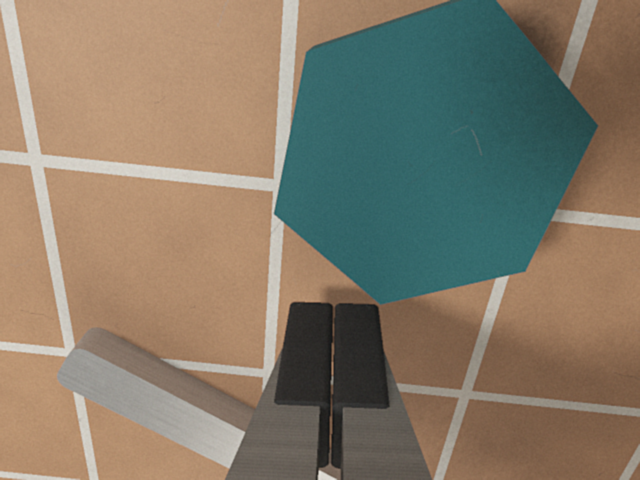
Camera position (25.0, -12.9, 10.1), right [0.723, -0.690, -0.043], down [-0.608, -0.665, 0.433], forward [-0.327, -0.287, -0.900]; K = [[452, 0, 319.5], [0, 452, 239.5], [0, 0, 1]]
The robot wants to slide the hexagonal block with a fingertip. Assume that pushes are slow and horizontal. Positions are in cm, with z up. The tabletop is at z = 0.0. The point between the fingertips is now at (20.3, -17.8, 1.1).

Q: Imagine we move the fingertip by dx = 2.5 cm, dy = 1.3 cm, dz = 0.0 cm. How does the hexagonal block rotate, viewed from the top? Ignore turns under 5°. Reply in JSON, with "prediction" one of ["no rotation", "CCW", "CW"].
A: {"prediction": "no rotation"}

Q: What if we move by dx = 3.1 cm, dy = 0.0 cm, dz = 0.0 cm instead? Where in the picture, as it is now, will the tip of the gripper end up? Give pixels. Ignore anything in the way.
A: (436, 255)

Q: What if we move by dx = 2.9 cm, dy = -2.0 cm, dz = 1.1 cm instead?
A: (495, 346)

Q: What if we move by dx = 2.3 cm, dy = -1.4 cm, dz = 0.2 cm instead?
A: (443, 319)

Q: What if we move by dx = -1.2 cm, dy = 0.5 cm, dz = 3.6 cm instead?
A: (264, 474)

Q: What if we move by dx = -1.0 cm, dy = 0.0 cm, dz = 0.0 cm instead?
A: (303, 353)
